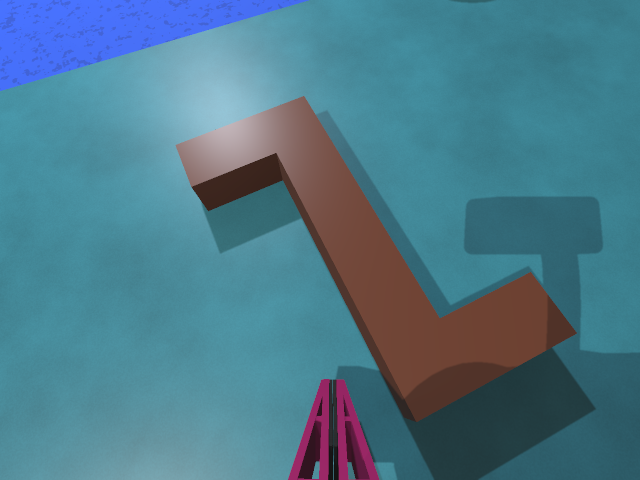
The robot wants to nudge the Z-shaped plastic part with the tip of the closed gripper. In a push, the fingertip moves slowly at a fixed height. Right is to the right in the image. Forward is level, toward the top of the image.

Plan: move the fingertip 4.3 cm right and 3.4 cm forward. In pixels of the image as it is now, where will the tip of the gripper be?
(426, 313)

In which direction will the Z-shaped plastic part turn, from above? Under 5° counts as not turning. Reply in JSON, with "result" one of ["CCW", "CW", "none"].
{"result": "CCW"}
